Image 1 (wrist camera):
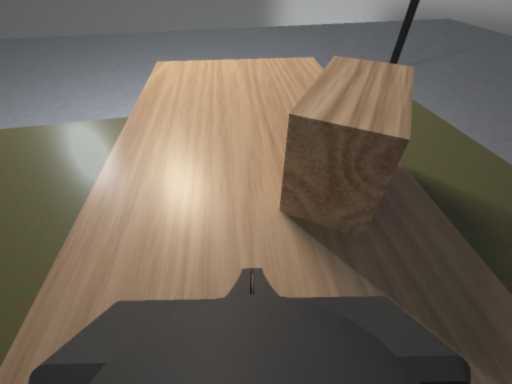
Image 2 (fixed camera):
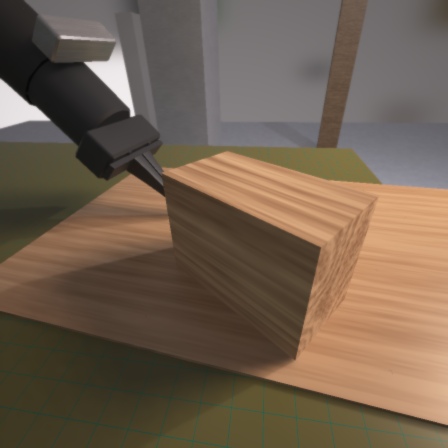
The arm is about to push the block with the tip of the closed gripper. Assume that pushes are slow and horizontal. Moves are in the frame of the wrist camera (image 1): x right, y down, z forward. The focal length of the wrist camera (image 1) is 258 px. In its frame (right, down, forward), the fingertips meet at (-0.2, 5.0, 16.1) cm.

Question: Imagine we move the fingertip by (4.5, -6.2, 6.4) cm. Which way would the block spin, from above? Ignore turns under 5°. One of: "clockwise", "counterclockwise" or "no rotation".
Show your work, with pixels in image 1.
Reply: The push goes from (252, 272) to (305, 178).
In image 1, it goes mostly up.
The center of mass is at (346, 138). Projected to the push's height, it's at (337, 171).
The push's line passes left of the center of mass.
Pushing up, left of the center of mass, turns it clockwise.
Answer: clockwise

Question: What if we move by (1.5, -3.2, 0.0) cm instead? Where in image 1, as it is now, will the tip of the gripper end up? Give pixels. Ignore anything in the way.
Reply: (276, 221)
